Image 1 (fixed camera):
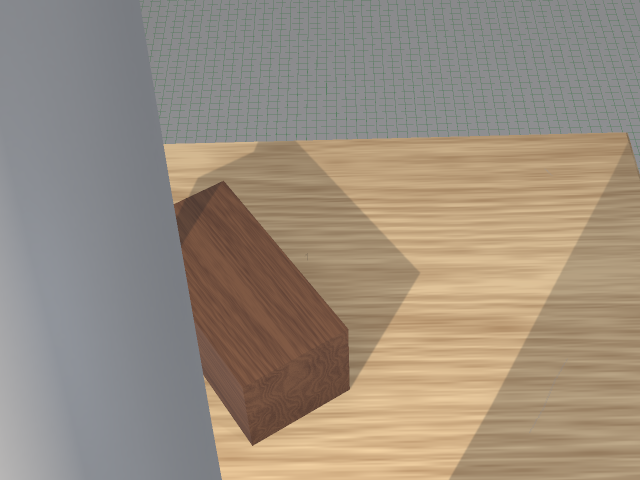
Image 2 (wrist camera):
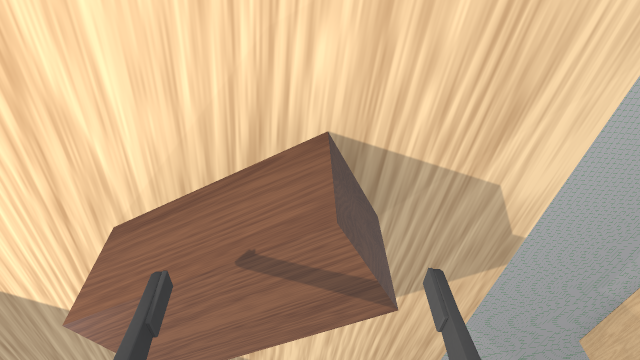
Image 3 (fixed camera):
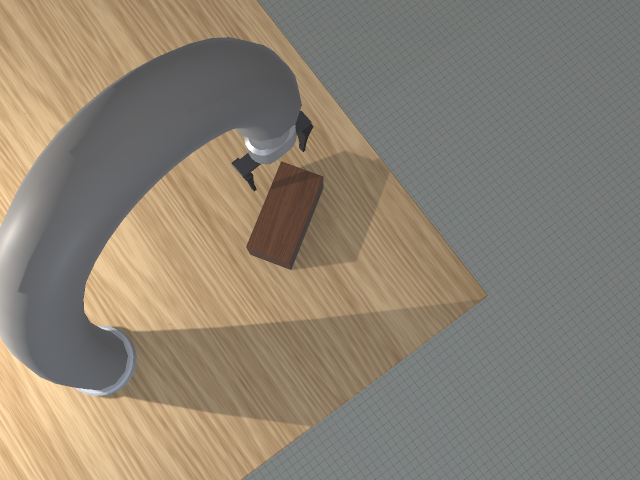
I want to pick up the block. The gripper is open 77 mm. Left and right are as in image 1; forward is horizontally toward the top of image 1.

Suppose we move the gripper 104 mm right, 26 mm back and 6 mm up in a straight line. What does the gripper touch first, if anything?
Nothing
